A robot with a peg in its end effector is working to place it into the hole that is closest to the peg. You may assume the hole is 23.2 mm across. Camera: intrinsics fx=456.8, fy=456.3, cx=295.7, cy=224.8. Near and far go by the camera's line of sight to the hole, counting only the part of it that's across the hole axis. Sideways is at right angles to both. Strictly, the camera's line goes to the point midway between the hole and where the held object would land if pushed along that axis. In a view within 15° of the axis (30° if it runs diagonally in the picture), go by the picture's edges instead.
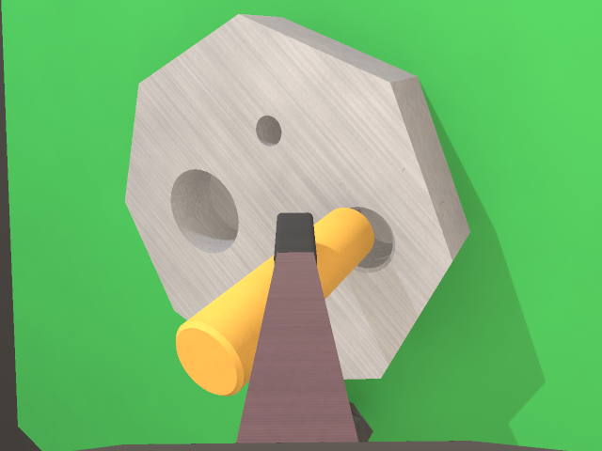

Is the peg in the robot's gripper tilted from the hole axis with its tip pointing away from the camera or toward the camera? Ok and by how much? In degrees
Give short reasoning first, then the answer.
If it were straight, the peg would be seen about 32° from end-on
It's seen about 34° from end-on
Its back end leans 34 - 32 = 2° away from the camera, so its tip points toward the camera
=> Toward, 2 deg

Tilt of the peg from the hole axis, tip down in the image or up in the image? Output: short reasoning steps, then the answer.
Tip at [349, 232]
50 mm back along its center line: [275, 299]
If it were straight, that would be at [274, 292]
The difference has a component of 5.0 px down in the image
At about 3.57 px/mm, that's 5.0 / 3.57 = 1.4 mm
Its back end leans asin(1.4 / 50) = 2° that way, so its tip points up in the image
=> Up

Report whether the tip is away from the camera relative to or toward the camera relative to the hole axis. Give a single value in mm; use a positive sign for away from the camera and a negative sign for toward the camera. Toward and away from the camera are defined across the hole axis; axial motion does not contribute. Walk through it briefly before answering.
Tip at [349, 232], hole at [361, 240]
Gap along the axis ≈ 0.5 mm
Pushed straight in, it lands at [349, 232]
Its miss has a component of 3.1 px away from the camera
Scale that way ≈ 2.32 px/mm
Offset = 3.1 / 2.32 = 1.3 mm
=> +1.3

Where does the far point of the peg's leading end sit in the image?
[334, 245]

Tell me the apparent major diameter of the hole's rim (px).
64 px

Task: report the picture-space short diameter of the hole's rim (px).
54 px

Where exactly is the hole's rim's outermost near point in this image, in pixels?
[382, 222]

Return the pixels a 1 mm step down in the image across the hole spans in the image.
2.8

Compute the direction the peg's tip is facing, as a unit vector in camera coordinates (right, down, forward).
[0.51, -0.36, 0.78]
